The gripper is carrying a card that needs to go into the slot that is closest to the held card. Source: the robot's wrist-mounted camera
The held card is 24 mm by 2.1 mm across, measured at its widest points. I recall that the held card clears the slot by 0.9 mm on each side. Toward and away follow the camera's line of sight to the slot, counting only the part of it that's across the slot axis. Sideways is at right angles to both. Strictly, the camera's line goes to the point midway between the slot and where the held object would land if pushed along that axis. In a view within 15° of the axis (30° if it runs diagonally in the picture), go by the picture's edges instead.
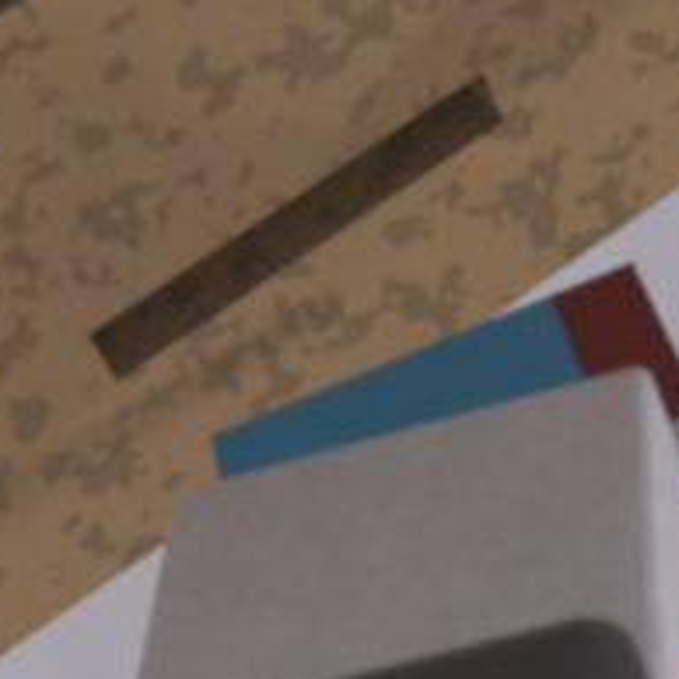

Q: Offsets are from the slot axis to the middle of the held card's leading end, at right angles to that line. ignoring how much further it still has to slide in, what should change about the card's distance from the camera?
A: make it closer
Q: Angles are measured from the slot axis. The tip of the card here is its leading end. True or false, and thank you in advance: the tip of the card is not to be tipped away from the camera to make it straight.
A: True
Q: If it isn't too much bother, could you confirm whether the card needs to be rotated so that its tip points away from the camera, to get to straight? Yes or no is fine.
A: No
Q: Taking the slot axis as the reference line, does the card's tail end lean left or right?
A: left
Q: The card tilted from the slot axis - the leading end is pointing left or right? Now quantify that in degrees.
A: right, 13°
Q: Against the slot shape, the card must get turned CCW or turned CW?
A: CCW
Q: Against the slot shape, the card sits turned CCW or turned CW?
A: CW
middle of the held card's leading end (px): (427, 360)
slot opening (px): (301, 225)
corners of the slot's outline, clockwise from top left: (87, 334), (482, 71), (505, 121), (116, 382)
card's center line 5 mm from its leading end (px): (445, 413)
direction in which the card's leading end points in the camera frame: [-0.20, -0.43, 0.88]
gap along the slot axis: 10.3 mm
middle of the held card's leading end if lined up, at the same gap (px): (387, 323)
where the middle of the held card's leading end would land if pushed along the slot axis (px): (341, 262)
